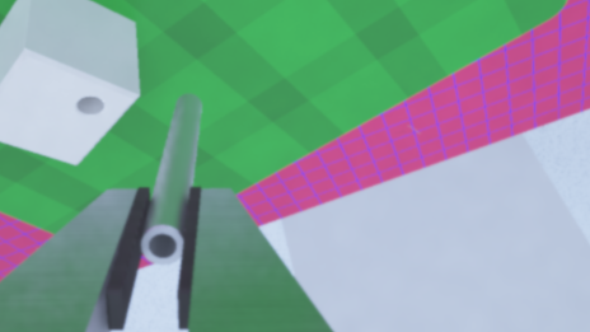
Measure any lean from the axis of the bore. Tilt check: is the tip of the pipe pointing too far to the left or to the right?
right

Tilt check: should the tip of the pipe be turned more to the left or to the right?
left

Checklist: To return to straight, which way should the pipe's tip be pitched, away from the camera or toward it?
The tip should be pitched 30° toward the camera.

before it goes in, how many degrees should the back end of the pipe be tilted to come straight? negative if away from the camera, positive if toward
-30°

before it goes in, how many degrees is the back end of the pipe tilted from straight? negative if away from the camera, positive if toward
+30°

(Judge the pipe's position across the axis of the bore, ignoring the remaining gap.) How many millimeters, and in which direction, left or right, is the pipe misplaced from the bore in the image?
30.5 mm, right
